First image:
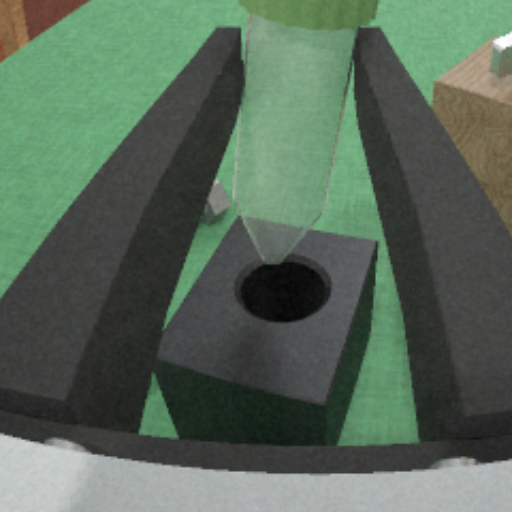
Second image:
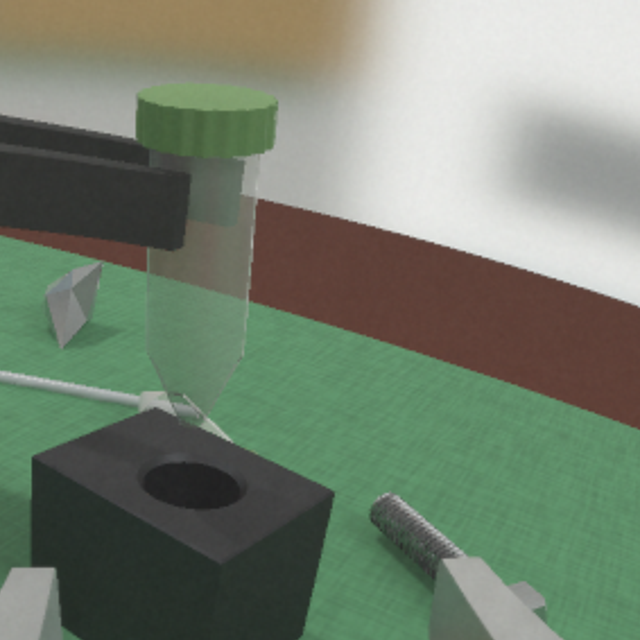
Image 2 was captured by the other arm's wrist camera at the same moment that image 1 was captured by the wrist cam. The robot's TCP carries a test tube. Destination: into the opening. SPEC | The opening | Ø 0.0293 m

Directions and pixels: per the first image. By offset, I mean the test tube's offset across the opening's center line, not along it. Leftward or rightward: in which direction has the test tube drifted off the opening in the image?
Leftward

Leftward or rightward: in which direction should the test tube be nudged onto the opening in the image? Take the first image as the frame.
Rightward

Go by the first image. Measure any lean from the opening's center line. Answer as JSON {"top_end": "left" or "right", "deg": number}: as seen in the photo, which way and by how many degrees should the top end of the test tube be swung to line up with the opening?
{"top_end": "left", "deg": 8}

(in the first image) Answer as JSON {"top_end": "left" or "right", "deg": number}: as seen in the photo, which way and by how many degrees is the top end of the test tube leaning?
{"top_end": "right", "deg": 8}

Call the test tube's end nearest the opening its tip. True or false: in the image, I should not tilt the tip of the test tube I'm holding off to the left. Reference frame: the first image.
True

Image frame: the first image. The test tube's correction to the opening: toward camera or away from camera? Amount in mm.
Away from camera, 3.3 mm.
